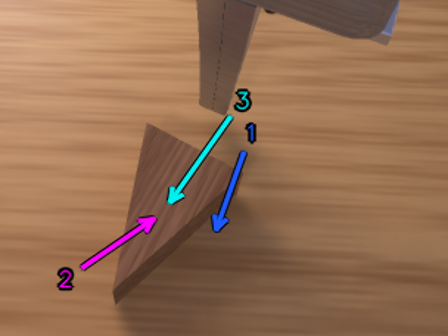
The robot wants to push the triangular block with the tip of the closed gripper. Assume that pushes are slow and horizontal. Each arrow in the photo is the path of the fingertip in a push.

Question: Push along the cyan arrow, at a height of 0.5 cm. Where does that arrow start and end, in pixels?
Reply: From (229, 117) to (170, 201)

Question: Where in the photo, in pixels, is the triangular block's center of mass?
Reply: (168, 199)

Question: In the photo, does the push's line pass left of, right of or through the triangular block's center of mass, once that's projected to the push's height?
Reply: Through it

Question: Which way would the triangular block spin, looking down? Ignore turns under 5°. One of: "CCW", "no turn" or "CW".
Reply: no turn
